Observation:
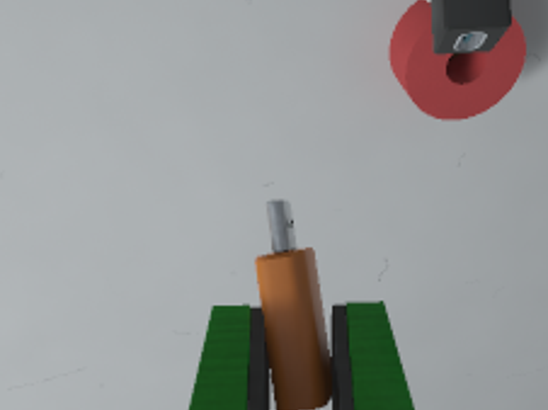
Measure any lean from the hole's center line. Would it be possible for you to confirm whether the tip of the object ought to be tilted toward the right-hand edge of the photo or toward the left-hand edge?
It ought to be tilted toward the right-hand edge.
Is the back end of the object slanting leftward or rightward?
It slants rightward.
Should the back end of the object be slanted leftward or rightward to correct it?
It should be slanted leftward.
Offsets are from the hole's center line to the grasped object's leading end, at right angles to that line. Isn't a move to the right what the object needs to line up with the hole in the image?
Yes
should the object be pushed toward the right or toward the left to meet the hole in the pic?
toward the right
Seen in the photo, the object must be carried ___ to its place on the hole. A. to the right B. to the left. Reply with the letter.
A
